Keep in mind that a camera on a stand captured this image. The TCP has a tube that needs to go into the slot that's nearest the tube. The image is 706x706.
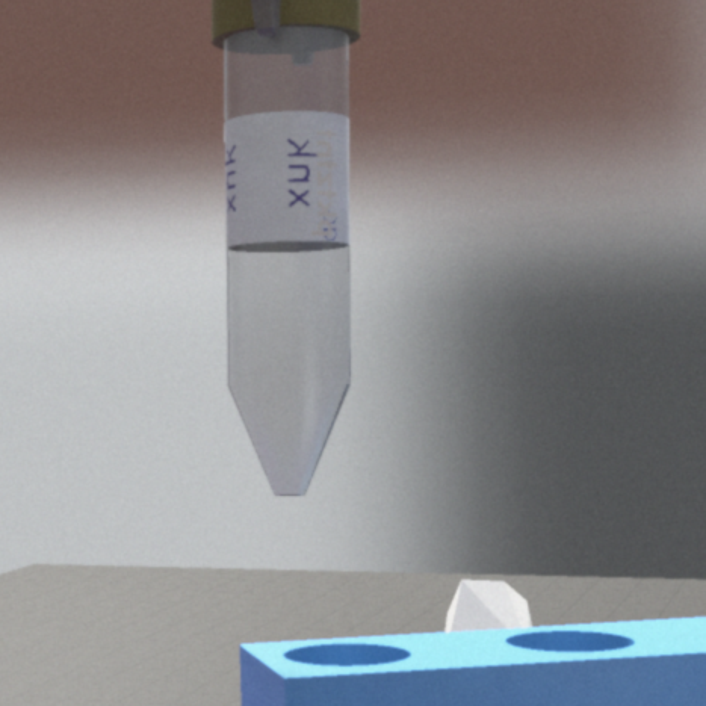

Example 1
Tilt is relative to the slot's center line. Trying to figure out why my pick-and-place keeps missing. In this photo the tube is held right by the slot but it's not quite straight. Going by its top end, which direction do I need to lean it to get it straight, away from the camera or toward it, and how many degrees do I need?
Toward the camera, 3°
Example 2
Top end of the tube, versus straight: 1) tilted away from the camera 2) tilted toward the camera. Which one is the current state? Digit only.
1
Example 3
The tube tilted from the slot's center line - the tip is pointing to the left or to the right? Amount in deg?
1° left
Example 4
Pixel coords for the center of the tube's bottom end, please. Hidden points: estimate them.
(289, 495)
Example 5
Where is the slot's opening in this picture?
(346, 654)
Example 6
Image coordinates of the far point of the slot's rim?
(345, 643)
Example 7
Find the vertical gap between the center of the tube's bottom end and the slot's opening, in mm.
35
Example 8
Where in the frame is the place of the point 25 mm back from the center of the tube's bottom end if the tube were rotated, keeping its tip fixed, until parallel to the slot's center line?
(287, 378)
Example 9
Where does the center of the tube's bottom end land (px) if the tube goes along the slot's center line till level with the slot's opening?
(293, 657)
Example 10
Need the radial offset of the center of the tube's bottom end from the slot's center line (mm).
12
